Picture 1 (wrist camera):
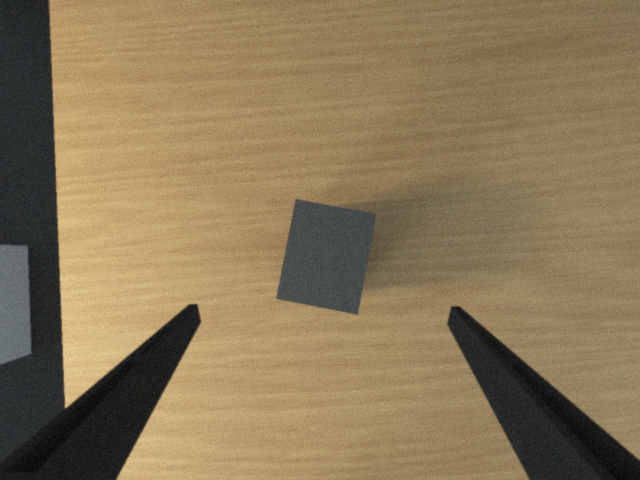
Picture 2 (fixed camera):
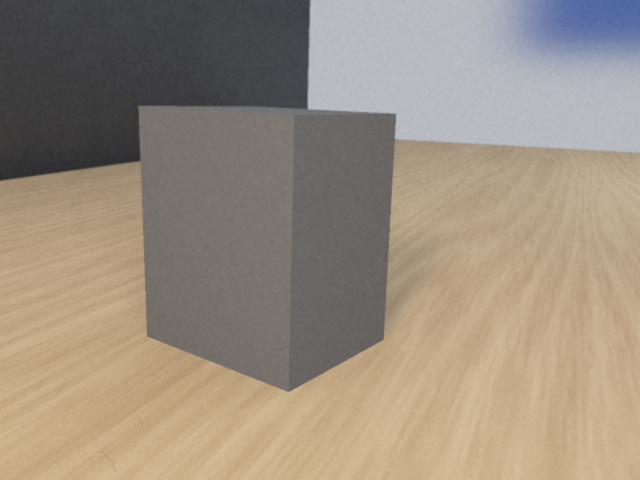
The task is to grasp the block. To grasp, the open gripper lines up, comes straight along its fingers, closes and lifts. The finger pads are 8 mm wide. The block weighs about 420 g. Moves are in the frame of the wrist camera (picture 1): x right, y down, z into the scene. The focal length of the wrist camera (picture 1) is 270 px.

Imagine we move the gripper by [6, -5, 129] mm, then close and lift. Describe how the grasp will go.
It's held firmly, and lifts cleanly.

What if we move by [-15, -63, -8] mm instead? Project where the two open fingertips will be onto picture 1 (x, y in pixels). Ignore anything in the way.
[147, 140] and [417, 139]

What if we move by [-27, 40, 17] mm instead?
[157, 392] and [370, 395]

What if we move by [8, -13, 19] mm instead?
[235, 274] and [446, 275]

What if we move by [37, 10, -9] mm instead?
[294, 349] and [570, 352]
